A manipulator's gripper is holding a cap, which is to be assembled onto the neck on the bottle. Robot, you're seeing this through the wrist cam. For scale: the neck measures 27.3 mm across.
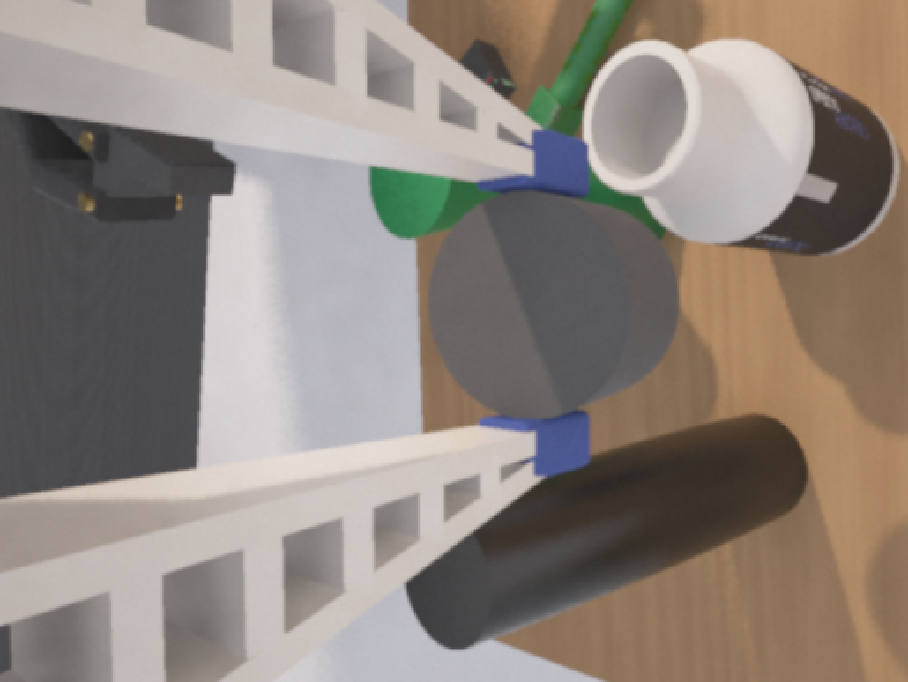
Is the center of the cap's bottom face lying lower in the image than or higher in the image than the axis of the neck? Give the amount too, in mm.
lower, 32 mm
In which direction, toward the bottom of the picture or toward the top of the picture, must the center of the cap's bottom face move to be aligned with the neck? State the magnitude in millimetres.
up, 32 mm
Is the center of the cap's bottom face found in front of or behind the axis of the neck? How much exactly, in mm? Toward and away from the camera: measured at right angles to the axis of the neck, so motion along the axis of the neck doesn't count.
in front, 9 mm
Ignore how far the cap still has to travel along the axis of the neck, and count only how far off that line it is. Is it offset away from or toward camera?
Toward
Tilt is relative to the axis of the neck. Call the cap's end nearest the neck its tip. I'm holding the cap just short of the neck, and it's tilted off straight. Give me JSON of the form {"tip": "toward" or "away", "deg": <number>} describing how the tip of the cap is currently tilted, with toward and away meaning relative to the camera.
{"tip": "away", "deg": 18}
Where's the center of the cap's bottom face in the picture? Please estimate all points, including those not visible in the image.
(589, 301)
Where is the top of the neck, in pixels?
(636, 117)
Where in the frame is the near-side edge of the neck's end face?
(695, 121)
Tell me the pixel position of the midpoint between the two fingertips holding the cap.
(566, 304)
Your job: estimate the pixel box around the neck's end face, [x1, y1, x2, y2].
[583, 42, 696, 190]
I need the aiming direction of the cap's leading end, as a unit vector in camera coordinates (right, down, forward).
[0.35, -0.08, 0.93]
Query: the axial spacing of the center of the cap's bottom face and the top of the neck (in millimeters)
15 mm
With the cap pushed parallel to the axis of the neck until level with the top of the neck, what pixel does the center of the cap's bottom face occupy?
(643, 301)
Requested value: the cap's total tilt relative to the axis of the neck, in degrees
18°
